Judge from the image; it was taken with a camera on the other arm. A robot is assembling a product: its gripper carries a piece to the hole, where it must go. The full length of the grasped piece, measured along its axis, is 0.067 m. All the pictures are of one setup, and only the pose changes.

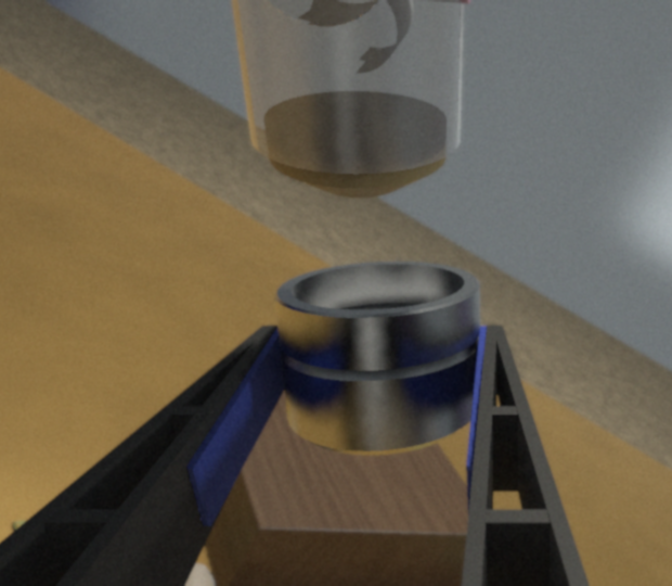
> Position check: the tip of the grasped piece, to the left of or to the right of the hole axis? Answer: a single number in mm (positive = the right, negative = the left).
-2

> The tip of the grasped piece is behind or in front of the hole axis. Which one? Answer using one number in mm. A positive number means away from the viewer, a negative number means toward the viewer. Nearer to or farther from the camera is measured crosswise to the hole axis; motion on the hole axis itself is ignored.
0

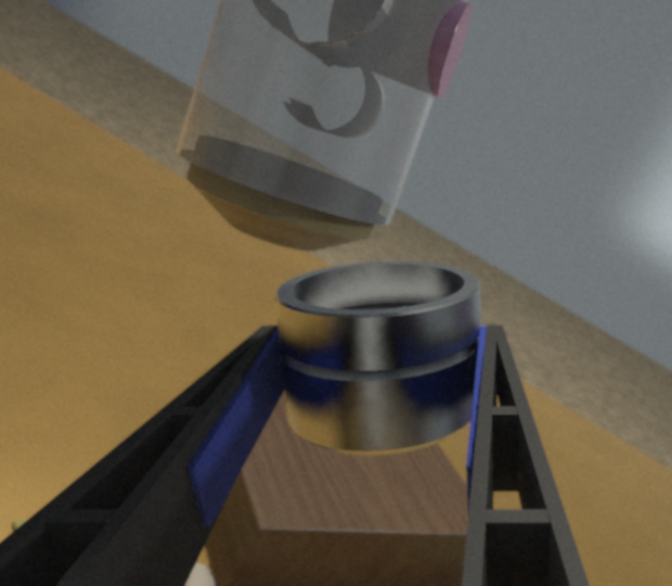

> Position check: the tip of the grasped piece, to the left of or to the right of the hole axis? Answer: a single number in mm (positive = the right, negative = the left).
-16

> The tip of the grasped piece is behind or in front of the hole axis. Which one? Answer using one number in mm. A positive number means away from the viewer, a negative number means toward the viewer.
-5

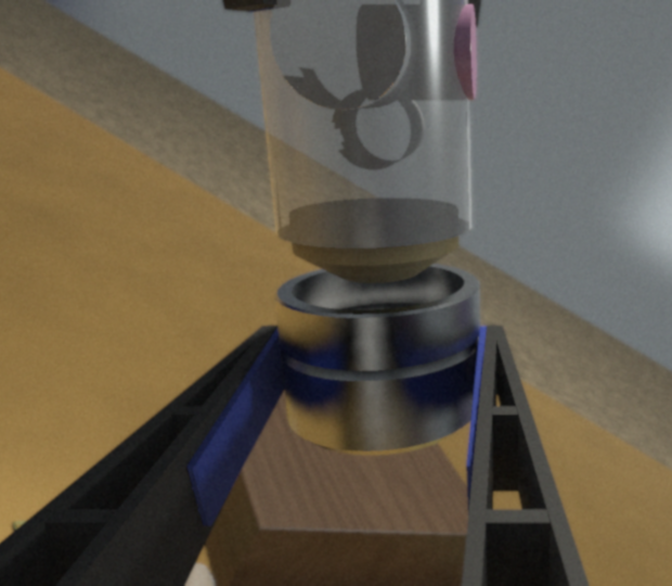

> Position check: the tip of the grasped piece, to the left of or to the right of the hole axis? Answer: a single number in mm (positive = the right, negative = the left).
0

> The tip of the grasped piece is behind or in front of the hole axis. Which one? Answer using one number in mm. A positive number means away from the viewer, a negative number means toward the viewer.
0

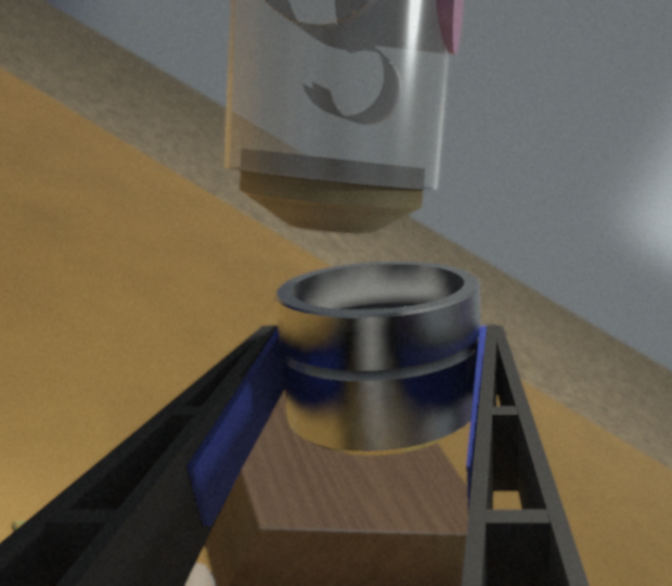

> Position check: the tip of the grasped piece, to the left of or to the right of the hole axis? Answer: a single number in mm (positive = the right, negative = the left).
-7

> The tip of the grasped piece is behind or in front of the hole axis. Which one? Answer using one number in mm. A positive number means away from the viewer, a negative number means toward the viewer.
-5

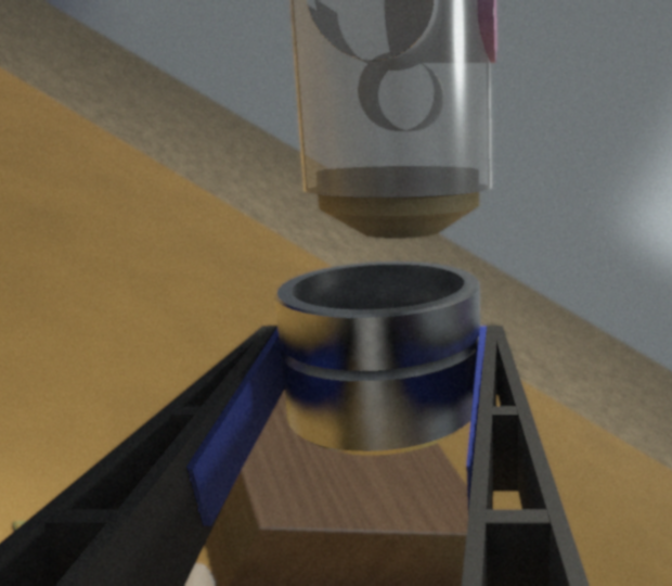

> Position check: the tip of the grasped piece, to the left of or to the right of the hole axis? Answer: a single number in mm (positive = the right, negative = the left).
4

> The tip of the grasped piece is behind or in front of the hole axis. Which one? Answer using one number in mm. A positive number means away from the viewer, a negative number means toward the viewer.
4

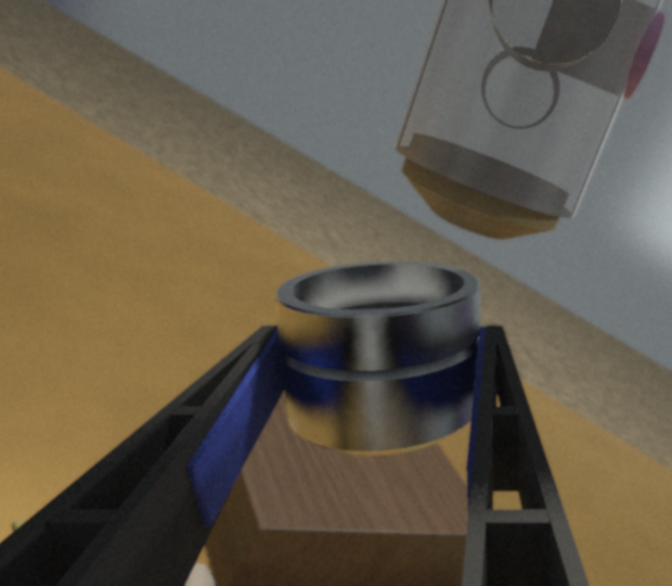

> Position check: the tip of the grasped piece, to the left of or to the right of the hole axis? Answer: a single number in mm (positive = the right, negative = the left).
16
